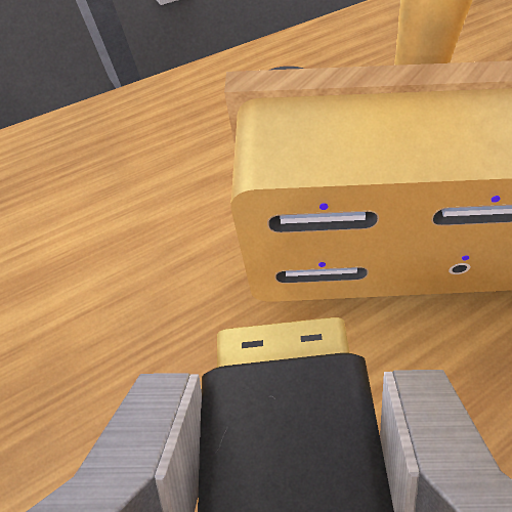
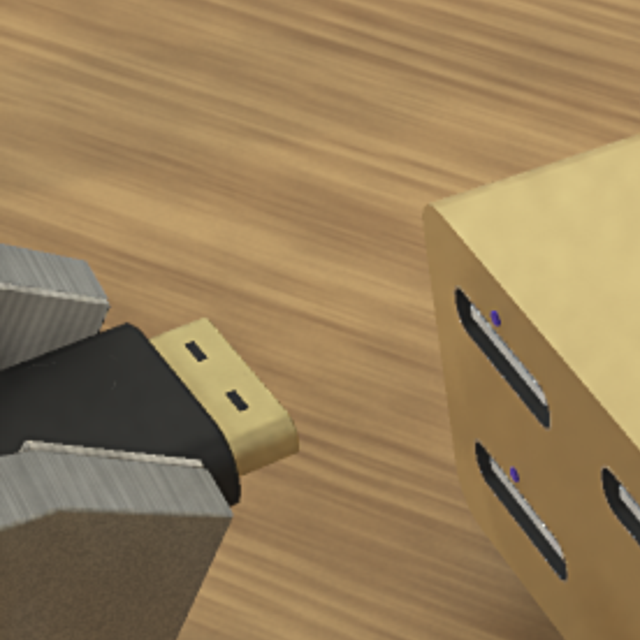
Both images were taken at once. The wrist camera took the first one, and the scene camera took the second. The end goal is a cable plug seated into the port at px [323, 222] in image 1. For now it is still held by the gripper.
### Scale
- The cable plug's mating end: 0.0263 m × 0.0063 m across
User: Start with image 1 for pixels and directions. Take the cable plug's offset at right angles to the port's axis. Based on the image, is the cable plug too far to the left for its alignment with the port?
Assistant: Yes

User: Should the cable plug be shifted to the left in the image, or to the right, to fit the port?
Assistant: It should be shifted to the right.
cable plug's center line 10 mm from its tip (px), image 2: (173, 414)
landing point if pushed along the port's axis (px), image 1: (280, 222)
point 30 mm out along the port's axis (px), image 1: (333, 336)
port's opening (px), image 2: (501, 357)

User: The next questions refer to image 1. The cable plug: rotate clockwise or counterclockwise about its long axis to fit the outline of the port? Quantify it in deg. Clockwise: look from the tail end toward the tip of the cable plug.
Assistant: 0°
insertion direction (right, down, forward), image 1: [-0.05, -0.81, 0.59]
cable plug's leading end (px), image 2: (251, 383)

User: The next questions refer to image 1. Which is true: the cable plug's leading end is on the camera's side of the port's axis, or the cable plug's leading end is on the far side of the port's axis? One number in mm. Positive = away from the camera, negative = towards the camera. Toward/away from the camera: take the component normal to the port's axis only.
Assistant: -0.8

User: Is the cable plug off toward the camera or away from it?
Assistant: toward
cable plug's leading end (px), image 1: (281, 328)

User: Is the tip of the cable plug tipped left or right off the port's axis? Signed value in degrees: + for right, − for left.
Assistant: -4

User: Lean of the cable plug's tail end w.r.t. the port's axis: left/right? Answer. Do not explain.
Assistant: right
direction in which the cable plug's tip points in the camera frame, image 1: [-0.11, -0.81, 0.58]
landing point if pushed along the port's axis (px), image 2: (464, 308)
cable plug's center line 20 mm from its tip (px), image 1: (289, 431)

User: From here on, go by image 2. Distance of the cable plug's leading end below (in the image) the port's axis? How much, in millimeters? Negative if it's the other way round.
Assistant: -7.3

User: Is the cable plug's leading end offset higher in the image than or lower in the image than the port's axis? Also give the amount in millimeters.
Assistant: 7.3 mm higher

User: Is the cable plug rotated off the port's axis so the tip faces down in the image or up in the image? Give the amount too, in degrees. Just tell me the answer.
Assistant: 2° up

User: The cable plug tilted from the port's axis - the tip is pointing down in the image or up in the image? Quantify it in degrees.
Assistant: 2° up
